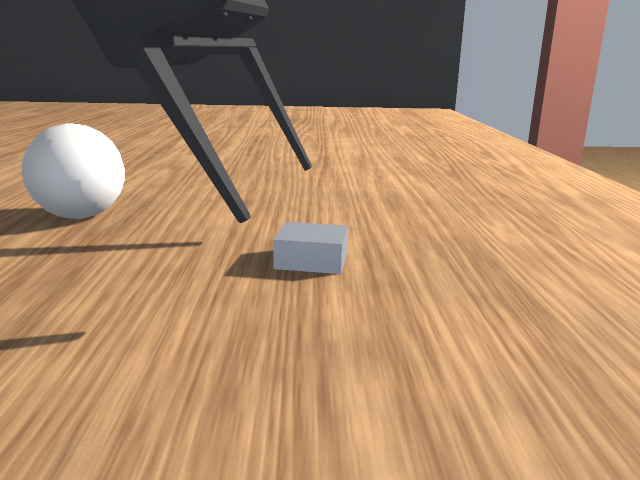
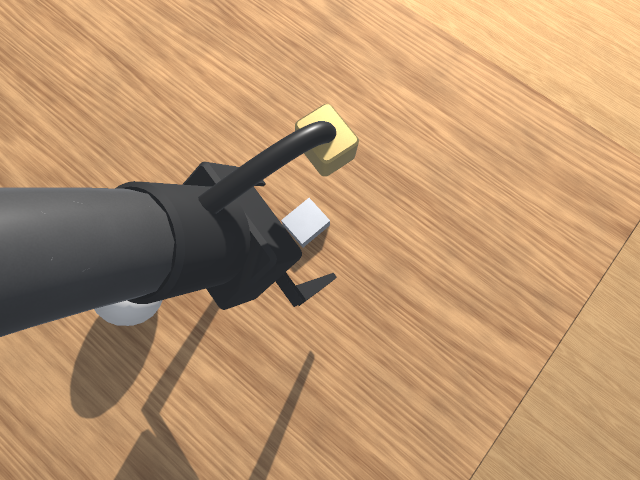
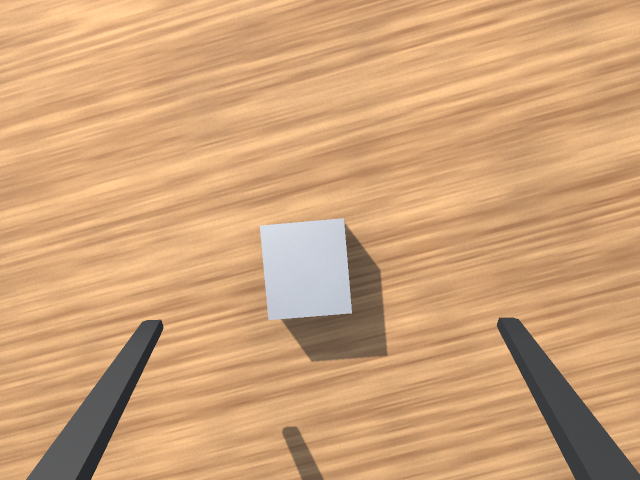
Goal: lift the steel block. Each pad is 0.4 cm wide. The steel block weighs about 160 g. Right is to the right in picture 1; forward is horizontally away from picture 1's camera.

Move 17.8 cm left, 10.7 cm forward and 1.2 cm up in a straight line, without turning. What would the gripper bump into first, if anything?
Nothing
